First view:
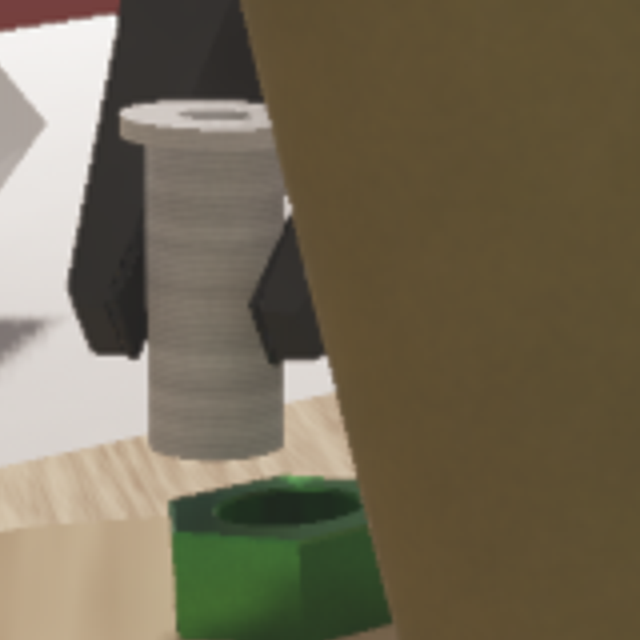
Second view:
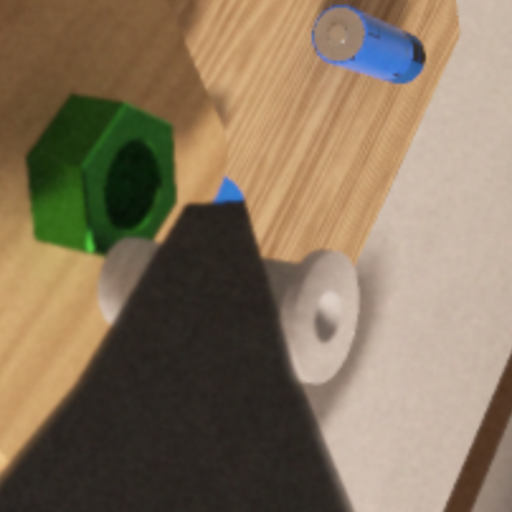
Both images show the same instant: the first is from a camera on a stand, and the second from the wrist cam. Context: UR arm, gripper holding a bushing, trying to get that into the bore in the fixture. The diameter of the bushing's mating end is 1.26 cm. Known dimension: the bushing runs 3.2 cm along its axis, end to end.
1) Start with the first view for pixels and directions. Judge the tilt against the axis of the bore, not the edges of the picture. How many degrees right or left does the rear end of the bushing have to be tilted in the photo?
3° left.
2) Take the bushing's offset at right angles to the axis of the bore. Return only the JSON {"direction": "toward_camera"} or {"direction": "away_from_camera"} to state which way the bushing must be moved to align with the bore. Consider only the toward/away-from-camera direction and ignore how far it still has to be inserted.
{"direction": "toward_camera"}
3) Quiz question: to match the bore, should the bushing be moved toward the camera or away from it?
Toward it
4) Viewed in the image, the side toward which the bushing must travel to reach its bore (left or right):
Right
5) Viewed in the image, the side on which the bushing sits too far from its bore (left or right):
Left
